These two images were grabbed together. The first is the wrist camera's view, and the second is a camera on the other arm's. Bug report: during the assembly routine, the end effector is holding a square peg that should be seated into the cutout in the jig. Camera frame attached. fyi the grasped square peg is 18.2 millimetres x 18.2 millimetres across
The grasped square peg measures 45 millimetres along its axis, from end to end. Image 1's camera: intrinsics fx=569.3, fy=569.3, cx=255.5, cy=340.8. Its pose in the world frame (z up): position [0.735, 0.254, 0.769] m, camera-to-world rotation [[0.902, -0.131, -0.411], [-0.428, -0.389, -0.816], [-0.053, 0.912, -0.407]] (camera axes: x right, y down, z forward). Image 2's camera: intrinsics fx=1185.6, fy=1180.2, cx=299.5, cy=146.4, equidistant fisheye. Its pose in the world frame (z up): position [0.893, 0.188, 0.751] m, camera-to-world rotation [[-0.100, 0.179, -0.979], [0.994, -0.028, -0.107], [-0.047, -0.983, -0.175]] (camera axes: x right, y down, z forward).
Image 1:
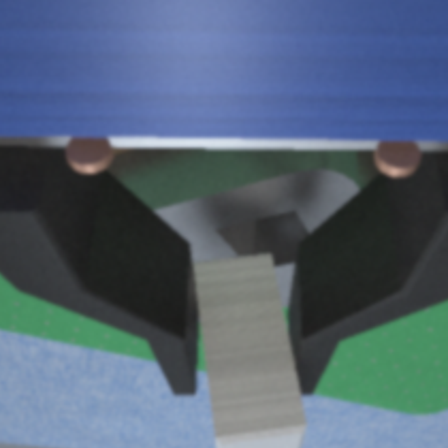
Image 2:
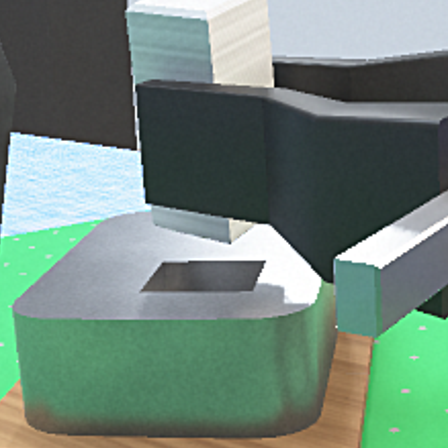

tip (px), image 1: (232, 277)
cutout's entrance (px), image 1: (271, 243)
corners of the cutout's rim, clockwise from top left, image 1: (214, 229), (294, 210), (325, 257), (252, 271)
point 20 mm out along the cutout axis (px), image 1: (268, 315)
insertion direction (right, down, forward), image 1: [0.05, -0.91, 0.41]
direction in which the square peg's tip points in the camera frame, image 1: [-0.15, -0.86, 0.49]
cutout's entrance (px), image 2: (205, 275)
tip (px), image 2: (219, 218)
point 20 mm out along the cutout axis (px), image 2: (198, 171)
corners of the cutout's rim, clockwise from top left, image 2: (163, 261), (267, 260), (252, 291), (138, 292)
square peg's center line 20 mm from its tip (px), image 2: (209, 123)
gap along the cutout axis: 8.7 mm
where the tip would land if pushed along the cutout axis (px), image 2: (222, 262)
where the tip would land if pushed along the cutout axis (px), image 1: (234, 247)

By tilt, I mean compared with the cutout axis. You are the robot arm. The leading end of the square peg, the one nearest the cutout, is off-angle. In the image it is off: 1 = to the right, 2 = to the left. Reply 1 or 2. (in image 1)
2

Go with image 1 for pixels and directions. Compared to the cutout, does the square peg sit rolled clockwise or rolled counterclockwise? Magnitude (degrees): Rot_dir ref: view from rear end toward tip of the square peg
27 degrees clockwise

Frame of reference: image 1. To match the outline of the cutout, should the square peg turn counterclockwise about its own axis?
yes

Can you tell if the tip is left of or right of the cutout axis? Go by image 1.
left

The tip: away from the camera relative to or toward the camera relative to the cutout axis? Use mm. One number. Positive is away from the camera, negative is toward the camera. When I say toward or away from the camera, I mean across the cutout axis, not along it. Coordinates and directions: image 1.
2.9

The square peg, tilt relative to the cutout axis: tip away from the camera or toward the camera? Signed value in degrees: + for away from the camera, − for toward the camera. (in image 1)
6

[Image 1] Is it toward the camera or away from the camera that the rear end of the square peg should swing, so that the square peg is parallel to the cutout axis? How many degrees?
6 degrees away

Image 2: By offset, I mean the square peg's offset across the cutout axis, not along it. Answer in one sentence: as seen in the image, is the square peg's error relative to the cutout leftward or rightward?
Its error is rightward.
